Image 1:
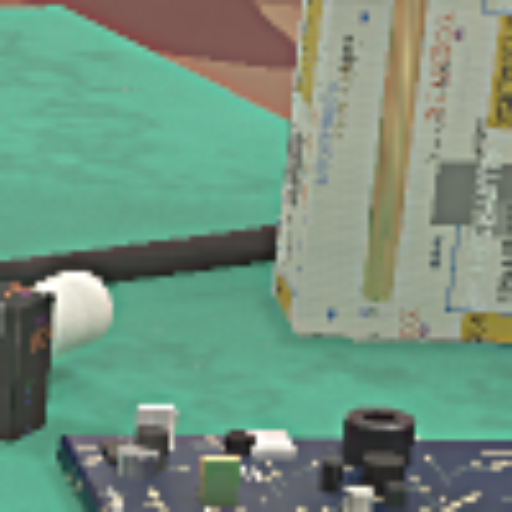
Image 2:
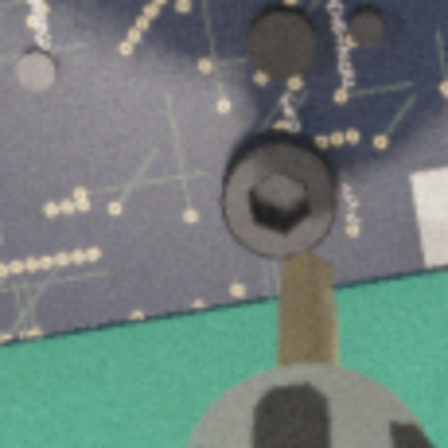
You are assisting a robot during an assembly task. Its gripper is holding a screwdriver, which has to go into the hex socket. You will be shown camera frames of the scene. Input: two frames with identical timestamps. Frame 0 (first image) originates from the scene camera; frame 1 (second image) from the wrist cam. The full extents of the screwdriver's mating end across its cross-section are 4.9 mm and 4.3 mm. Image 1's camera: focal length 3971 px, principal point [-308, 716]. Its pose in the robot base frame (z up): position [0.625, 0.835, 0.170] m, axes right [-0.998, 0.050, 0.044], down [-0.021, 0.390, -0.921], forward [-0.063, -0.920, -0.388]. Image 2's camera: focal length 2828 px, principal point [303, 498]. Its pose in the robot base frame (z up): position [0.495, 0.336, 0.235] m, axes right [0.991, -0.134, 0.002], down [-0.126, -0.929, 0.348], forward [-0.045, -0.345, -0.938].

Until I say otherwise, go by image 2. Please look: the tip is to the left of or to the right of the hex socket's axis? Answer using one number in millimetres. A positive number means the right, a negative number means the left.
2.5
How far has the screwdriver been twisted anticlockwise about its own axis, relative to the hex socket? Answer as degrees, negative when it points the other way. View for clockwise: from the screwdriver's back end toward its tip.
-9
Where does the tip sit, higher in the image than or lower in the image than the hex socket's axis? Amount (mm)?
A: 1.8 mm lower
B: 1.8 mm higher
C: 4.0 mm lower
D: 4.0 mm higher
A
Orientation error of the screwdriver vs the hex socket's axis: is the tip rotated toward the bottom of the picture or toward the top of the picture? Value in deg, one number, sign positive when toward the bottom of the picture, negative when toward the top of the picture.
0
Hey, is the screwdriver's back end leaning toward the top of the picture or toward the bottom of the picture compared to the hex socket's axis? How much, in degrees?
0°
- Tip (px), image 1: [376, 298]
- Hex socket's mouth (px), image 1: [380, 416]
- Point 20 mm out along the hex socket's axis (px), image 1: [395, 289]
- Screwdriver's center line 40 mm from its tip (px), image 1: [407, 33]
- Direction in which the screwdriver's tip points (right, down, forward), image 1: [-0.04, 0.92, 0.39]
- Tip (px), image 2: [307, 276]
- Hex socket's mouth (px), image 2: [279, 203]
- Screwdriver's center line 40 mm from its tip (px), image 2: [308, 429]
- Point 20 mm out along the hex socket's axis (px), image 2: [277, 262]
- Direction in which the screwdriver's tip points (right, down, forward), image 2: [0.00, -0.35, 0.94]
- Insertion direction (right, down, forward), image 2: [0.00, -0.35, 0.94]
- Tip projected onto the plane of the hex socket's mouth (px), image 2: [306, 222]
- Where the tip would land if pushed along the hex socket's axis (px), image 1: [363, 412]
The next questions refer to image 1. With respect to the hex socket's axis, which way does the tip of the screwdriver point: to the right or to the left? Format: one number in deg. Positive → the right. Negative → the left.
0
